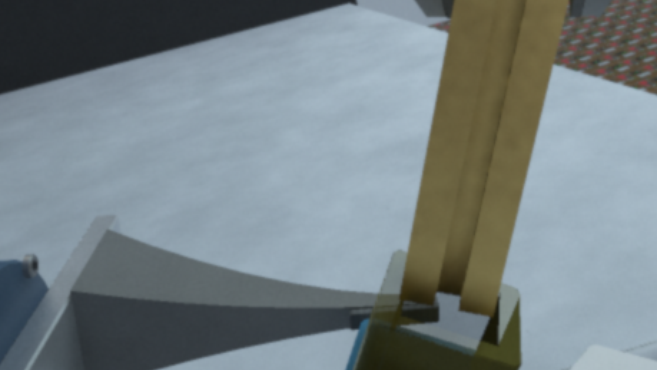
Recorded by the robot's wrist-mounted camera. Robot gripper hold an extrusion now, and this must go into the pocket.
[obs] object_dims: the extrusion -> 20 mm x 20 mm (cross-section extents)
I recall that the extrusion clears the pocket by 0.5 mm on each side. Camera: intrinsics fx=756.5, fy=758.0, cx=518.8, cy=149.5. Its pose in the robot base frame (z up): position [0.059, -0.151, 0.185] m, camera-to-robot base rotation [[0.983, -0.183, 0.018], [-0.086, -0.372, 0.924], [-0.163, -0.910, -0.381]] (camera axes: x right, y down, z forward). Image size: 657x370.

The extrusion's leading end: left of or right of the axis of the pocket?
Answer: left
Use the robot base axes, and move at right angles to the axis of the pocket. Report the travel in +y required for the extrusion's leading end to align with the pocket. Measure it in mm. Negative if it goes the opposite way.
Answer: -4.7
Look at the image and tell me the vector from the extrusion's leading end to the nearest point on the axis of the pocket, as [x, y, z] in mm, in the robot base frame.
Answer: [1.2, -4.7, -0.7]
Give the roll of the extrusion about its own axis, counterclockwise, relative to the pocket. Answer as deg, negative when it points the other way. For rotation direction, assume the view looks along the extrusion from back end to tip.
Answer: -1
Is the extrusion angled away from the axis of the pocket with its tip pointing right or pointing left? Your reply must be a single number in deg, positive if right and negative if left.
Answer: 8
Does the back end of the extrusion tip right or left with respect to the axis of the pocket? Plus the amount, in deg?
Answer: 8° left
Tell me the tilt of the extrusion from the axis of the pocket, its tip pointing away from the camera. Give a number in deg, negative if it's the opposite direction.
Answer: 1
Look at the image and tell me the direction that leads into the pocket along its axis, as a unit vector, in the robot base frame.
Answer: [-0.50, 0.00, -0.86]
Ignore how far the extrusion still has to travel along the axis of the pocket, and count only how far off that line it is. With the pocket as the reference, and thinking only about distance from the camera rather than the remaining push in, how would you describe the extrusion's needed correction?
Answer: Closer to the camera
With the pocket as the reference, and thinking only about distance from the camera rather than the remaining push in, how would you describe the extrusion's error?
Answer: Further from the camera than the target
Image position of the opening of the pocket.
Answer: [453, 303]
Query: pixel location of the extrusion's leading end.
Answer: [450, 283]
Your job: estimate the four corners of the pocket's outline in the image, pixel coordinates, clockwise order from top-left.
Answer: [413, 264], [500, 292], [498, 346], [400, 315]
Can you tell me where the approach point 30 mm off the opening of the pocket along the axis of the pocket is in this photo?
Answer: [501, 183]
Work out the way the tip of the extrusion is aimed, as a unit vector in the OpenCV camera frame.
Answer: [-0.21, 0.91, 0.34]
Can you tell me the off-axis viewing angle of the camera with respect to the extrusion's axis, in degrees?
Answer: 59
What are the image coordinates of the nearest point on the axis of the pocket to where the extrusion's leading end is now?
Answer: [456, 297]
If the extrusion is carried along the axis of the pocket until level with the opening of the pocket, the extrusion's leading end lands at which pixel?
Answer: [447, 290]
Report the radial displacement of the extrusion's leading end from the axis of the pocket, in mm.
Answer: 4.9
